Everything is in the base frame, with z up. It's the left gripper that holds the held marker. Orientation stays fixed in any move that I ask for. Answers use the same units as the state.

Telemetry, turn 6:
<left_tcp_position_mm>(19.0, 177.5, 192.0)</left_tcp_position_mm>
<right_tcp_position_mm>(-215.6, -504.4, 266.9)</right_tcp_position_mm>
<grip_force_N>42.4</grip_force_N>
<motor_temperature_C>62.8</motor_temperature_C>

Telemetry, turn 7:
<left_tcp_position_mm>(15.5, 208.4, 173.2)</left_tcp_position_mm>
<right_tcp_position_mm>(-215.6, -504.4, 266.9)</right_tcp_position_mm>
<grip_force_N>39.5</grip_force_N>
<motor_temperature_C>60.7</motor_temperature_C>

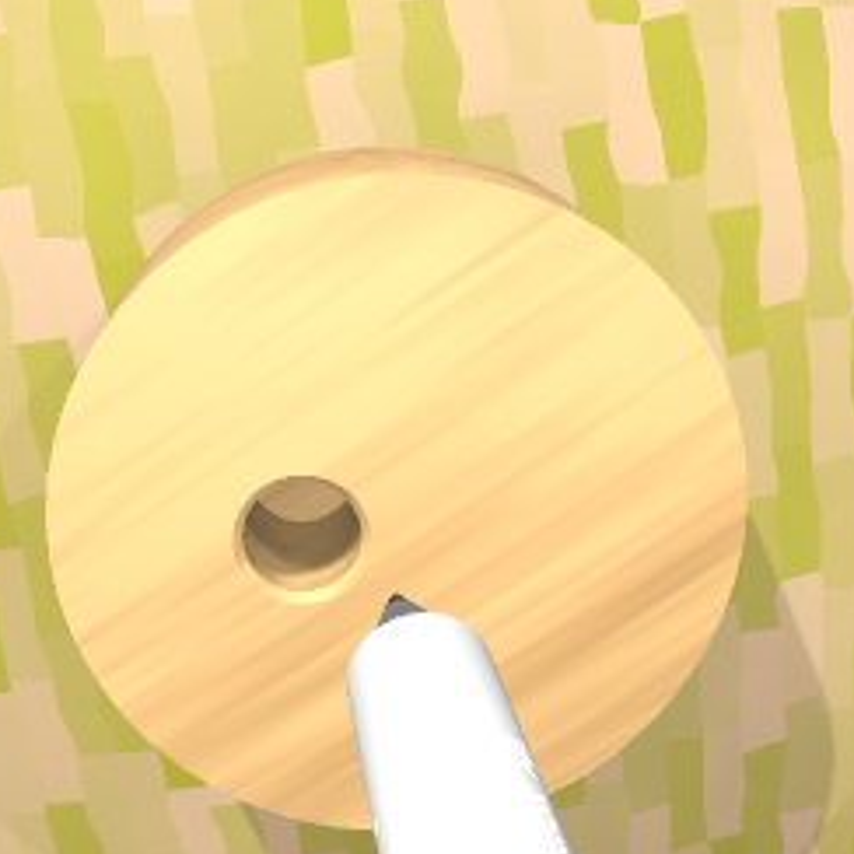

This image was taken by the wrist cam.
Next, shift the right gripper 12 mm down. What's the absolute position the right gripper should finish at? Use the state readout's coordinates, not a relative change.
(-215.6, -504.4, 254.9)
